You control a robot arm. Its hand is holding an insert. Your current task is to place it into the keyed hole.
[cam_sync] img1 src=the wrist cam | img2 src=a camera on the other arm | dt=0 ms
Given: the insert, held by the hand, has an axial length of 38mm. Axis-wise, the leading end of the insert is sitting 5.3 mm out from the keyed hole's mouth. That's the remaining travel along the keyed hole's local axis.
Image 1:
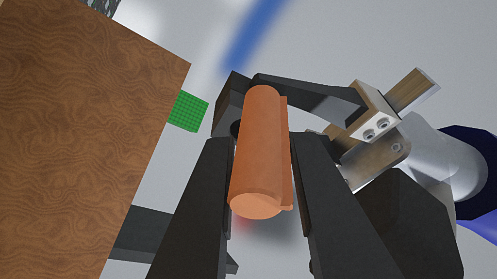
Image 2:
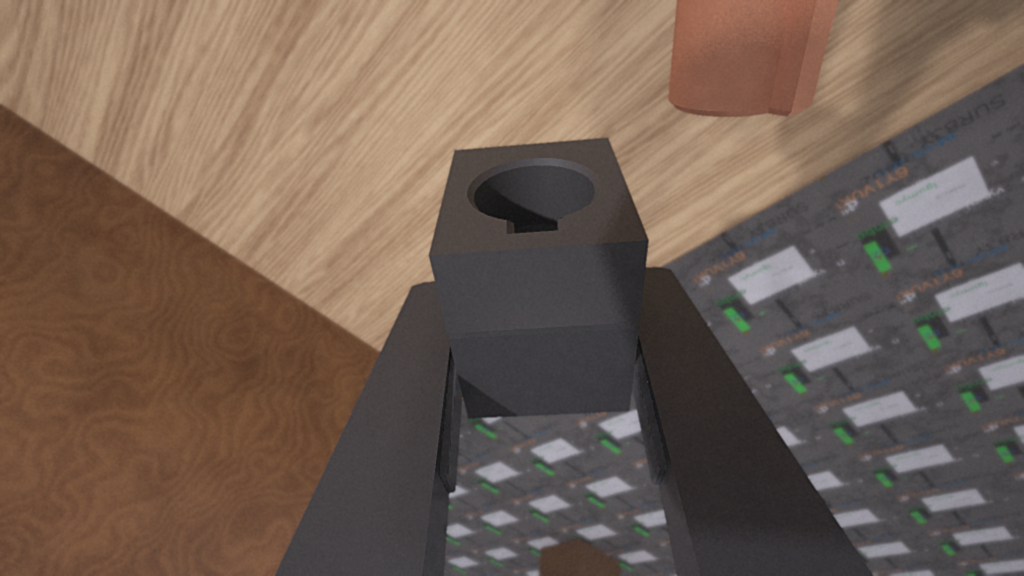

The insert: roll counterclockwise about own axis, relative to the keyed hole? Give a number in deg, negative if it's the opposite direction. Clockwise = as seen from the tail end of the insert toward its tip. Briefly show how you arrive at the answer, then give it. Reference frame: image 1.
Across its tip, its midline runs from [244, 99] to [281, 99]
Matched to the keyed hole, that would run from [246, 91] to [278, 107]
So it's rolled about 32° counterclockwise
Final answer: 32
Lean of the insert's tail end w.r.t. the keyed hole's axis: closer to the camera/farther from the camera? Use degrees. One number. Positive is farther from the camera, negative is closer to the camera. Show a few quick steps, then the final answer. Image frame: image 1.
If it were straight, the insert would be seen about 37° from end-on
It's seen about 34° from end-on
Its tail end leans 37 - 34 = 3° closer to the camera, so its tip points farther from the camera
Final answer: -3
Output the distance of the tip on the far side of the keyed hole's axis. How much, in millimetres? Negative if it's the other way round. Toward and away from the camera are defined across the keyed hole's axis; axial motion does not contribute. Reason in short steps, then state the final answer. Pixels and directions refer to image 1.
Image 1: tip at [262, 99], keyed hole at [245, 131]
Image 2: tip at [726, 104], keyed hole at [533, 186]
Let g be the gap along the axis, d the offset away from image 1's camera, and s the offset to the right in image 1
s ≈ 6.4 mm
In image 1 it looks -10.1 mm out along the axis: 0.7 g + 0.72 d - 0.04 s = -10.1
In image 2 it looks 6.5 mm out along the axis: 0.89 g - 0.23 d - 0.4 s = 6.5
Solving: g = 5.3 mm, d = -18.8 mm
Final answer: -18.8
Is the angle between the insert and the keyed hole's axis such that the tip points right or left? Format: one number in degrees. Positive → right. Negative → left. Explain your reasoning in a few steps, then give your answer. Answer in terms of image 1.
Tip at [262, 99]
30 mm back along its center line: [257, 175]
If it were straight, that would be at [269, 179]
The difference has a component of 11.9 px left
At about 4.48 px/mm, that's 11.9 / 4.48 = 2.7 mm
Its tail end leans asin(2.7 / 30) = 5° that way, so its tip points right
Final answer: 5
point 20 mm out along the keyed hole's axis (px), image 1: [245, 173]
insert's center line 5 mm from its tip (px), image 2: [735, 47]
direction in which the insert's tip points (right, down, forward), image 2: [0.09, 0.83, 0.55]
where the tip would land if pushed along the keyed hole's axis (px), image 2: [717, 154]
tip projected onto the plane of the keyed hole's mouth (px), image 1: [261, 89]
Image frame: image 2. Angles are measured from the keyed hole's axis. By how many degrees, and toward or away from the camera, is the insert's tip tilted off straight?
6 degrees, toward the camera.
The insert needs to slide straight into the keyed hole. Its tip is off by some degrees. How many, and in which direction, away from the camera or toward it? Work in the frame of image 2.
6 degrees, toward the camera.
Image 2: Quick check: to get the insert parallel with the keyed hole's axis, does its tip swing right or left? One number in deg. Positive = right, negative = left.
-1
